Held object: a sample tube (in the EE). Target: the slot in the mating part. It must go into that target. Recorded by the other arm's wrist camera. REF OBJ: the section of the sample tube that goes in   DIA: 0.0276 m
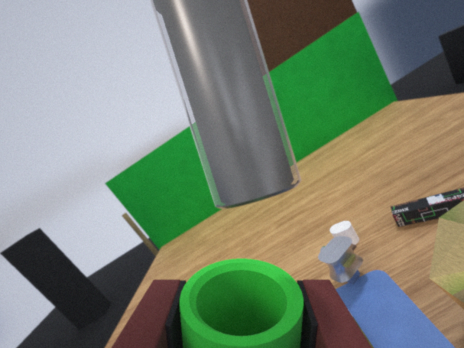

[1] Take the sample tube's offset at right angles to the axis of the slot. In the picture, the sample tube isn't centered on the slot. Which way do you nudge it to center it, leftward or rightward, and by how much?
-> Leftward, 5.1 mm

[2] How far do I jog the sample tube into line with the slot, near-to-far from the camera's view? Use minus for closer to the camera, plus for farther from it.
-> -5.5 mm

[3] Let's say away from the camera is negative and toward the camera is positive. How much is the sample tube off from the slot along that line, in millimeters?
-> -5.5 mm

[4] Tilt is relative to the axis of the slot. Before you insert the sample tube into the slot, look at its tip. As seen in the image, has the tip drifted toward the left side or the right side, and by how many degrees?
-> The right side, 18 degrees

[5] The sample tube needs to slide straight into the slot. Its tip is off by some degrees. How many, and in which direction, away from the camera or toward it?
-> 12 degrees, toward the camera.

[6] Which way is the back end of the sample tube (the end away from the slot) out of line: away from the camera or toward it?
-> Away from the camera
